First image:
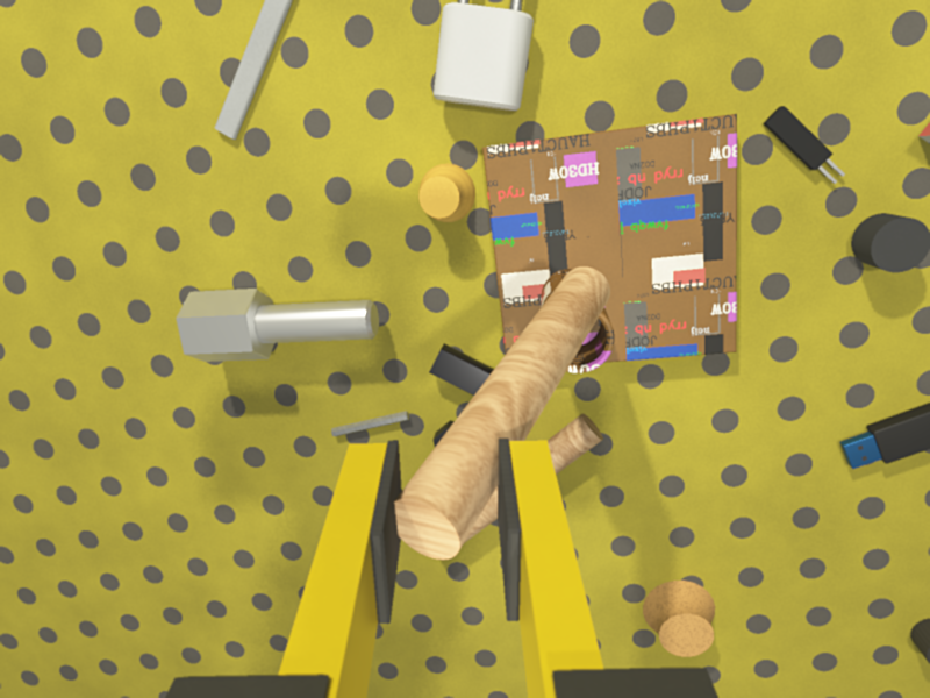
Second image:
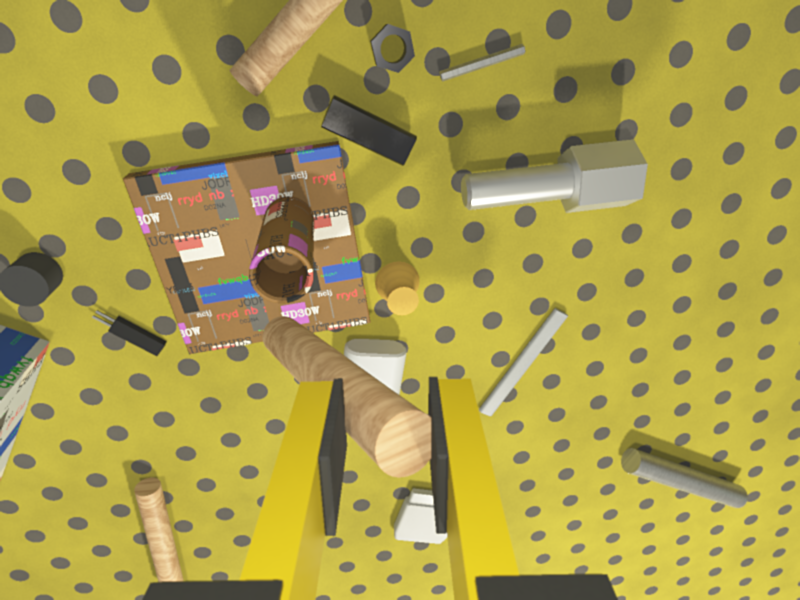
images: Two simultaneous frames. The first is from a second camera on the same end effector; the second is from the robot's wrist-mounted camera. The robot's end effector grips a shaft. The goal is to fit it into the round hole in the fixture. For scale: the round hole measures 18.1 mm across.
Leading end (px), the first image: (586, 289)
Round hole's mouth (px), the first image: (577, 339)
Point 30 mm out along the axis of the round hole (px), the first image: (584, 372)
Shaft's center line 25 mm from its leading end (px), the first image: (557, 332)
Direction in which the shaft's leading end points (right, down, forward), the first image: [0.44, -0.51, 0.74]
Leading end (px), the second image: (282, 335)
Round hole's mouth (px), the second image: (281, 276)
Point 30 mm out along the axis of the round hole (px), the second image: (275, 317)
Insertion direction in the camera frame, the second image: [-0.13, -0.46, 0.88]
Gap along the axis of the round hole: 0.0105 m
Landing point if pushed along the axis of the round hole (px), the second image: (284, 320)
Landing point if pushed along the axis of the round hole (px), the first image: (583, 281)
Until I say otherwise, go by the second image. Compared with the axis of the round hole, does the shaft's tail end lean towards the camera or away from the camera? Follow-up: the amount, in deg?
20 degrees towards
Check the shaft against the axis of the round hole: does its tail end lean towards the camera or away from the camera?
Towards
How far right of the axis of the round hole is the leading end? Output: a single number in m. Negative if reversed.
0.0031
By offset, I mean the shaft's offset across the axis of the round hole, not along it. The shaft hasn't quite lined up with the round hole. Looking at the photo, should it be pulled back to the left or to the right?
It should be pulled back to the left.
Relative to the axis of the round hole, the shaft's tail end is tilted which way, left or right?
Right
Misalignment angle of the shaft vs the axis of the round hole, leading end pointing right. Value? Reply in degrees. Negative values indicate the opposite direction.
-16
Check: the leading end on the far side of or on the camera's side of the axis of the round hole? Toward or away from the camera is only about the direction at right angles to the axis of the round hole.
Far side
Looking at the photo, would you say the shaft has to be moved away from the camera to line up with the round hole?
No
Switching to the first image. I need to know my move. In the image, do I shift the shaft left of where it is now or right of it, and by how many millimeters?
Left of it, 0.8 mm
